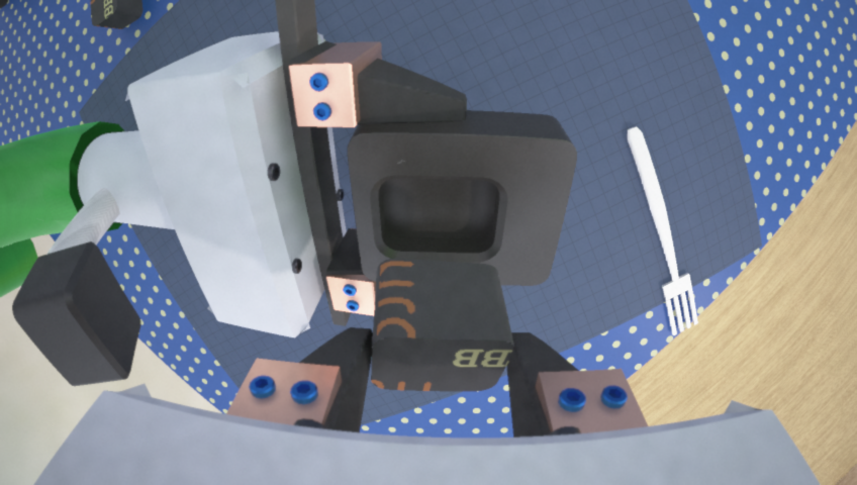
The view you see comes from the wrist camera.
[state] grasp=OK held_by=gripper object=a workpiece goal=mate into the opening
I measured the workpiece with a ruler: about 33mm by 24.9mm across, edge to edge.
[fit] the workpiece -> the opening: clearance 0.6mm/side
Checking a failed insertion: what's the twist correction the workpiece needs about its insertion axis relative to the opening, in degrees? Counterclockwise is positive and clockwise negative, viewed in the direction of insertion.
7°

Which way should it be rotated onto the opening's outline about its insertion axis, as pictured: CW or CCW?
CCW

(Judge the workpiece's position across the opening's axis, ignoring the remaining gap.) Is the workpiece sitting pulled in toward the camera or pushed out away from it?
Pushed out away from the camera, 13.8 mm.

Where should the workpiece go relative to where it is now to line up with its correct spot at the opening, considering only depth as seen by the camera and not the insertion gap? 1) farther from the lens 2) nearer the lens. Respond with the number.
2

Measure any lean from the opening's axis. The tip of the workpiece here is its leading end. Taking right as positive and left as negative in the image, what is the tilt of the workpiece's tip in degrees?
-5°

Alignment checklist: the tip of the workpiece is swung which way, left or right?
left

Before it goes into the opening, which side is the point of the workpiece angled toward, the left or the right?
It's angled toward the left.

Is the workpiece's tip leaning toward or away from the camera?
It's leaning toward the camera.

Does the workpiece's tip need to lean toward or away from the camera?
It needs to lean away from the camera.

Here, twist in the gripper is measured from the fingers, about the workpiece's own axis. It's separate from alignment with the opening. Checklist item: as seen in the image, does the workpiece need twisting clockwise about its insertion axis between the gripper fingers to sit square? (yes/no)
No
